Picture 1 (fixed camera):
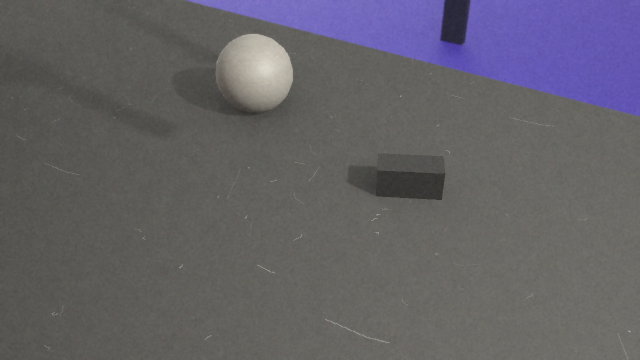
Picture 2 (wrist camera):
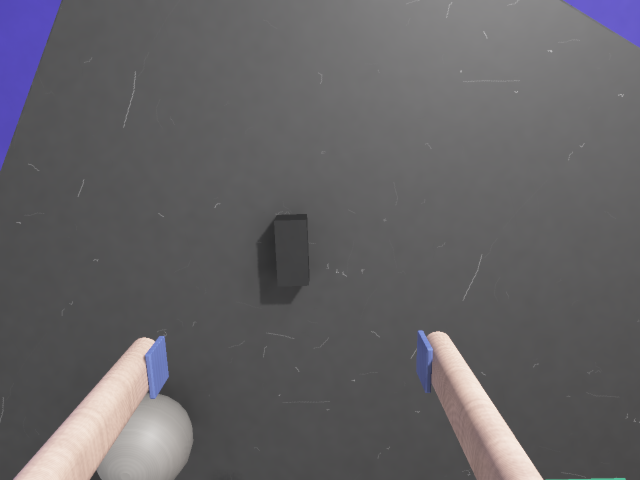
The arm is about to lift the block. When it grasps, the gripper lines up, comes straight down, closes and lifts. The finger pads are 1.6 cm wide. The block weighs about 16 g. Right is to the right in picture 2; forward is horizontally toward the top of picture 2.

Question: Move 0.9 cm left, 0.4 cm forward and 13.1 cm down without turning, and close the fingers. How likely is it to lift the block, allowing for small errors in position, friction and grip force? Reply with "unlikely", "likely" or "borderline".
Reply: likely

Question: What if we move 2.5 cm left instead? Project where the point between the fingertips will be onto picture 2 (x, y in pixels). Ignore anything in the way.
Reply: (219, 353)

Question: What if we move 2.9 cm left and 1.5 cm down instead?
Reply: (218, 335)
